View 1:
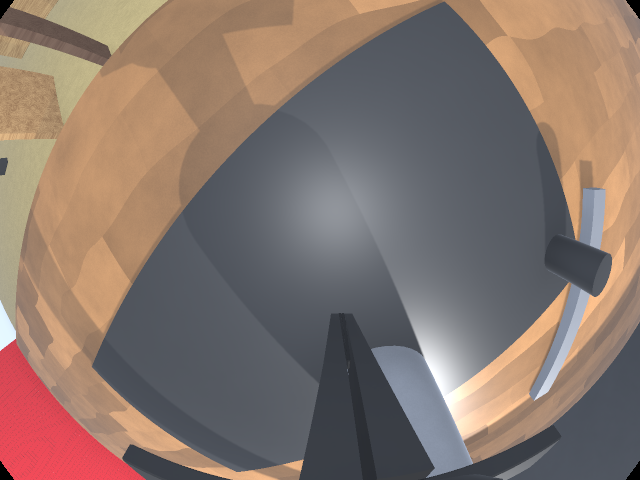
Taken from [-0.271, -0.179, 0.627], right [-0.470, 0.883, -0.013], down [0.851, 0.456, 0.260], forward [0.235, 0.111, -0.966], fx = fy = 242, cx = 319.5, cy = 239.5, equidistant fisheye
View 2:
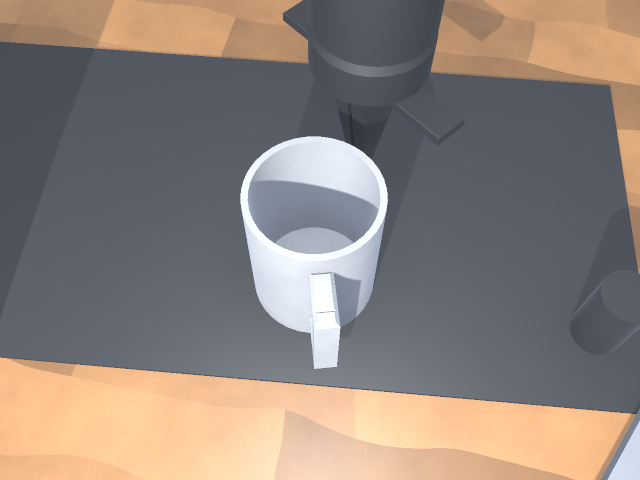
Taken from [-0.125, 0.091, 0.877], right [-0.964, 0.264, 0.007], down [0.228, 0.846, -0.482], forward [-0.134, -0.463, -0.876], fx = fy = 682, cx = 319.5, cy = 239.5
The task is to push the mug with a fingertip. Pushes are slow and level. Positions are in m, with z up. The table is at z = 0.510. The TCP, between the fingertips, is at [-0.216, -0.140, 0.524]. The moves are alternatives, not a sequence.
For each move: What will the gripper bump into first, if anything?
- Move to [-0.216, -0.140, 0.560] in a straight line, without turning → Nothing
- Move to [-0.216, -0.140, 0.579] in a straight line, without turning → Nothing
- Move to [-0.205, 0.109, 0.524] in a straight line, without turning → The mug
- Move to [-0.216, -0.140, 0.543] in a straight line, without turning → Nothing
